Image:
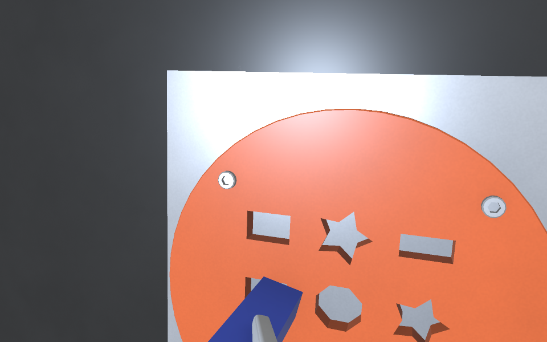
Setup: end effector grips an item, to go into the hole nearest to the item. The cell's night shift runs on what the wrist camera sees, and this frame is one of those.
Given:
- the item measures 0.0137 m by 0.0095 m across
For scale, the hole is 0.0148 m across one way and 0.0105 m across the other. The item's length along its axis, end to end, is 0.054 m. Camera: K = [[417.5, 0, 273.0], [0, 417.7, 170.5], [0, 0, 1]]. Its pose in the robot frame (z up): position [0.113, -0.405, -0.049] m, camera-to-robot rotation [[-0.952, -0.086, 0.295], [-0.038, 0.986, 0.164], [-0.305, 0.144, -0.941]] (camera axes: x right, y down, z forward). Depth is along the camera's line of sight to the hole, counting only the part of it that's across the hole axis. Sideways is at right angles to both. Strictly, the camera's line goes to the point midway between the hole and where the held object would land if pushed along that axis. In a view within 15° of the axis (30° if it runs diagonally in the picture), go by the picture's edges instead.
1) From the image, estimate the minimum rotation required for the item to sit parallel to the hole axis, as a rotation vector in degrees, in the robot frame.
[0, 0, 0]

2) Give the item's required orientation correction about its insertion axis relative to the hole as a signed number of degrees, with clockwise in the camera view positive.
-13°

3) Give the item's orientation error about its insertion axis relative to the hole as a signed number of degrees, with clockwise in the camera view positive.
13°

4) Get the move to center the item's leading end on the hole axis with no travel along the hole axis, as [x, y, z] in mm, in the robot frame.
[5.5, 1.3, 0.0]

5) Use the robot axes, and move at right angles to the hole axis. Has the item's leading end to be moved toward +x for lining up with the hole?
yes

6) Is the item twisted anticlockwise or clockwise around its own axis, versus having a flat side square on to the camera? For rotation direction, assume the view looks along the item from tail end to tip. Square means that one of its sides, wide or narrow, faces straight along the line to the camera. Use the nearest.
anticlockwise

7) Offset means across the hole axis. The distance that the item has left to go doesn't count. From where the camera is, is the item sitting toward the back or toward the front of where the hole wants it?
front

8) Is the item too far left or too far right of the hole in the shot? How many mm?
Right, 4.0 mm

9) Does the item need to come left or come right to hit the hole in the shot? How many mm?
Left, 4.0 mm

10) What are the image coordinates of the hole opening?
(265, 295)

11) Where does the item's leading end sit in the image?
(279, 296)

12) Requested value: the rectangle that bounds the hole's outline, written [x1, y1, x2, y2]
[244, 276, 287, 313]

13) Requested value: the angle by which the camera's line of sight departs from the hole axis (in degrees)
31

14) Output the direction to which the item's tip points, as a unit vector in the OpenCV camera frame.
[0.30, -0.14, 0.94]

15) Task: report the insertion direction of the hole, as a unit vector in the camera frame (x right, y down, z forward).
[0.30, -0.14, 0.94]

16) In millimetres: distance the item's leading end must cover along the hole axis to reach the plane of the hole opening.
2.0 mm

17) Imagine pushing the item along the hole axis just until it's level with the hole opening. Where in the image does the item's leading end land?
(281, 294)

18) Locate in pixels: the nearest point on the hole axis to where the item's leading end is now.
(263, 297)

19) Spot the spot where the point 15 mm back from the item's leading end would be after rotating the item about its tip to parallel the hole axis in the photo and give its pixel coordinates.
(264, 318)
